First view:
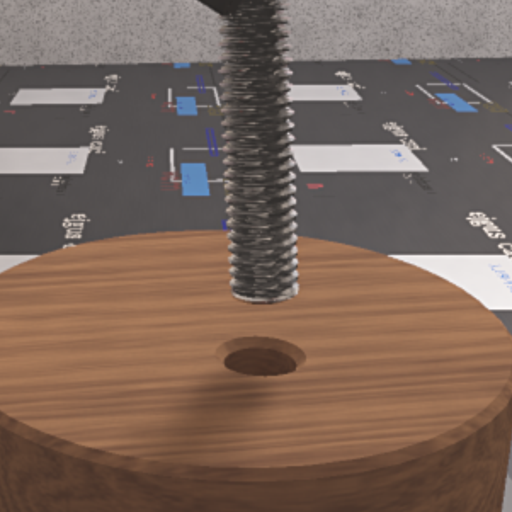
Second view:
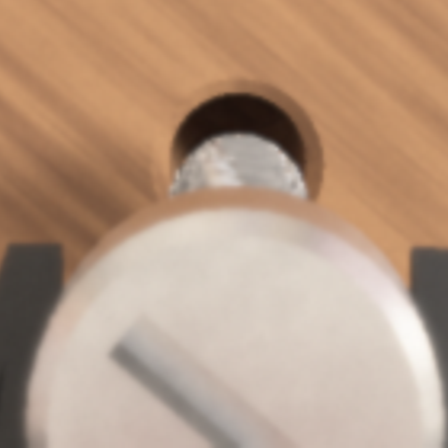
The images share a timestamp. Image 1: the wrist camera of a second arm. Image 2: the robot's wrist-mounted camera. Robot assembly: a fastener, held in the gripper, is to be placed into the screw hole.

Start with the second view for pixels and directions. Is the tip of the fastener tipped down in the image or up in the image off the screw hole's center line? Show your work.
Tip at [237, 201]
50 mm back along its center line: [236, 329]
If it were straight, that would be at [236, 397]
The difference has a component of 66.3 px up in the image
At about 15.58 px/mm, that's 66.3 / 15.58 = 4.3 mm
Its tail end leans asin(4.3 / 50) = 5° that way, so its tip points down in the image
Answer: down
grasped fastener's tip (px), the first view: [264, 293]
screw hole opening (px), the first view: [260, 355]
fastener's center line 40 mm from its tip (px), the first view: [254, 60]
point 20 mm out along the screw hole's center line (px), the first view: [264, 249]
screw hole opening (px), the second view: [237, 165]
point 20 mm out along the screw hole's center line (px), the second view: [237, 222]
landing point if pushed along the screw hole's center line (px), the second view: [238, 169]
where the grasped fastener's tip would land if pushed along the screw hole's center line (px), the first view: [262, 355]
